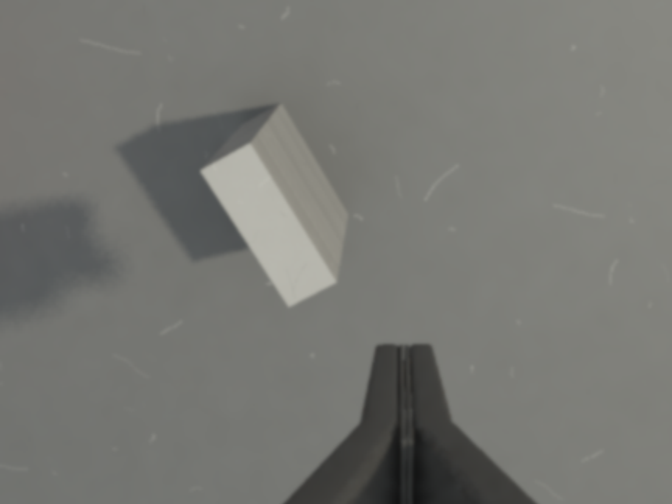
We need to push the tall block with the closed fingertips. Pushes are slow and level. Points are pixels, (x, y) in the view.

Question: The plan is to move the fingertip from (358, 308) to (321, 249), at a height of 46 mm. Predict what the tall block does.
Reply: It slides along with almost no turn.
